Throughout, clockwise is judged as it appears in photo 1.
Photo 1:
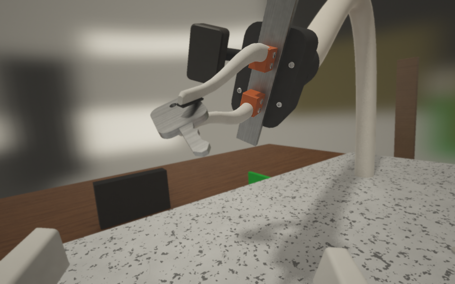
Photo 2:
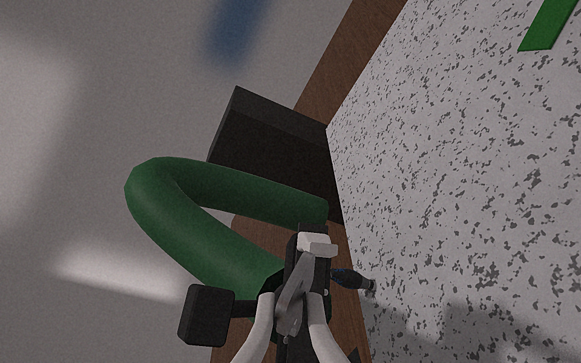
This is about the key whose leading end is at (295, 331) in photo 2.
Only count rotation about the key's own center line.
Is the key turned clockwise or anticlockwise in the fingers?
Anticlockwise
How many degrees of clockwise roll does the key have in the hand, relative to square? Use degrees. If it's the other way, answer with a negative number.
-25.7
